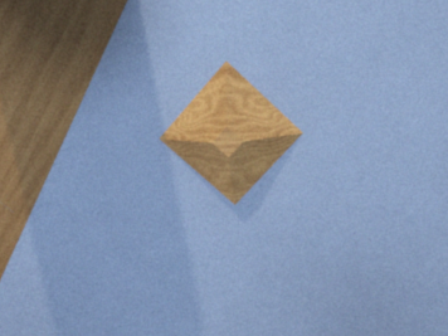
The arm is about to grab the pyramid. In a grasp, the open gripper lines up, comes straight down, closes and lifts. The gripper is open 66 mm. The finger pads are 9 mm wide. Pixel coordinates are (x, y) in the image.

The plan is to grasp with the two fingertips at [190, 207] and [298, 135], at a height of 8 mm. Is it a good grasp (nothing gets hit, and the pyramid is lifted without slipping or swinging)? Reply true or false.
false
